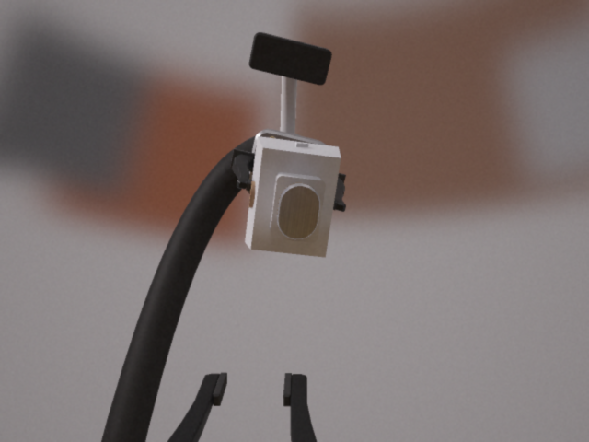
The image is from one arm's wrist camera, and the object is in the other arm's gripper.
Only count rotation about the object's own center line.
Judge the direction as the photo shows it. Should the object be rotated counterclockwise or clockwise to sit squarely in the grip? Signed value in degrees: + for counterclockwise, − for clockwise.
-6
